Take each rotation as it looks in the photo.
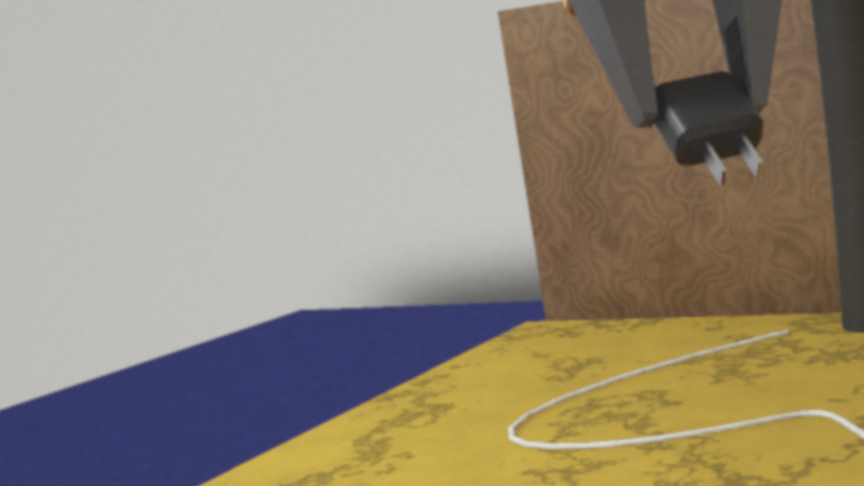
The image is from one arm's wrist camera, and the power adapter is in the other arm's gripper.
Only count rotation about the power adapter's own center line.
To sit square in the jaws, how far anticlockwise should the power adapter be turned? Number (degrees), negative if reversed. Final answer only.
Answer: -6
